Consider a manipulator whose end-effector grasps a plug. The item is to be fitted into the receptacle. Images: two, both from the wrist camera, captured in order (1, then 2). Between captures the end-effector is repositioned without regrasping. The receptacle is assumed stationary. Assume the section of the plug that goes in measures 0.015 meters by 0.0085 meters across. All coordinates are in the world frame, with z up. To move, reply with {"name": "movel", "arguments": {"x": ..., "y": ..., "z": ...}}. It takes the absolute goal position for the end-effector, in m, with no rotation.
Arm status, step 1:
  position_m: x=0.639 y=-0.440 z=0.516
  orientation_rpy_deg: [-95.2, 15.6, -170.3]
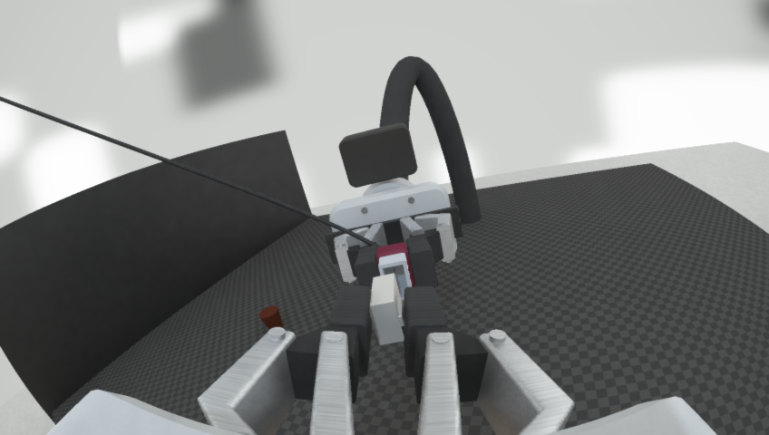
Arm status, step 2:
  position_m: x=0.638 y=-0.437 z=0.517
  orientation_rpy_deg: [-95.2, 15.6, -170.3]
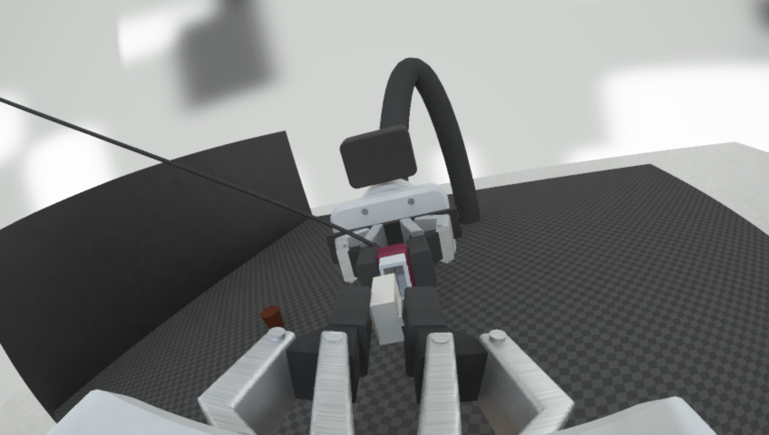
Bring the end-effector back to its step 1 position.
{"name": "movel", "arguments": {"x": 0.639, "y": -0.440, "z": 0.516}}

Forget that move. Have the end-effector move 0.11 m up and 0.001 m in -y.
{"name": "movel", "arguments": {"x": 0.638, "y": -0.438, "z": 0.627}}
